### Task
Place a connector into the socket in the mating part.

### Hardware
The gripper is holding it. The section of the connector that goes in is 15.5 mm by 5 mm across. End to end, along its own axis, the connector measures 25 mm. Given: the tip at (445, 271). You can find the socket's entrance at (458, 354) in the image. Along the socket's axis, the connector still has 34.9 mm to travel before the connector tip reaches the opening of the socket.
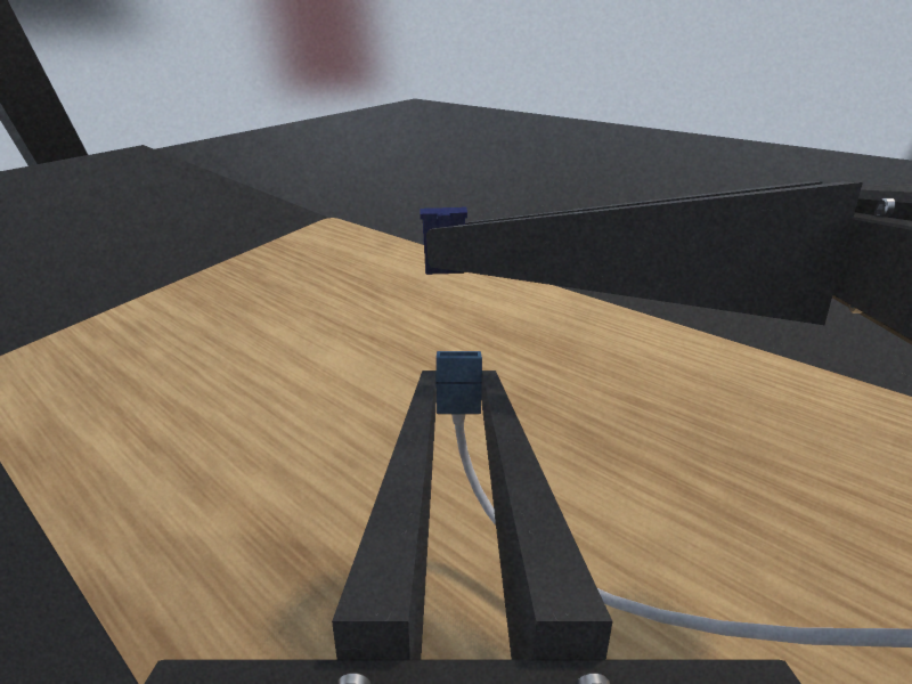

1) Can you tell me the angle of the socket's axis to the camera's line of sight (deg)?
70°

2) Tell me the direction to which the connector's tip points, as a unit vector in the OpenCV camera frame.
[0.01, 0.80, 0.60]

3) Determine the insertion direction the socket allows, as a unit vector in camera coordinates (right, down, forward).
[0.00, 0.96, 0.29]

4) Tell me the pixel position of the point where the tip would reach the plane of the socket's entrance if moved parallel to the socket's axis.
(445, 353)

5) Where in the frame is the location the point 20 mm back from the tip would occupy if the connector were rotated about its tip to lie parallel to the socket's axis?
(444, 219)

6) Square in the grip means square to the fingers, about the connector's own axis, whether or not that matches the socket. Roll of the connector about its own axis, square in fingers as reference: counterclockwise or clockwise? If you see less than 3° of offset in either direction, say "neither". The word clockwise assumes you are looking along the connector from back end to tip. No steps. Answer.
Counterclockwise

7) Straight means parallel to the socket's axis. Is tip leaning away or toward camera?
away

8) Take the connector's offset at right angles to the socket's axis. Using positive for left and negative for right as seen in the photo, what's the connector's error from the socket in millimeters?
+5.7 mm

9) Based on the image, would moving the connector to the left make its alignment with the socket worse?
Yes

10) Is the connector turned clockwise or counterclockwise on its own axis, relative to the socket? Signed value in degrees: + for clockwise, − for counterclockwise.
-3

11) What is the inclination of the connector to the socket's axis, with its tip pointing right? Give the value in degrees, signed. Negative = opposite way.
1

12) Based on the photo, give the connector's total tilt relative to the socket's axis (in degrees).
20°
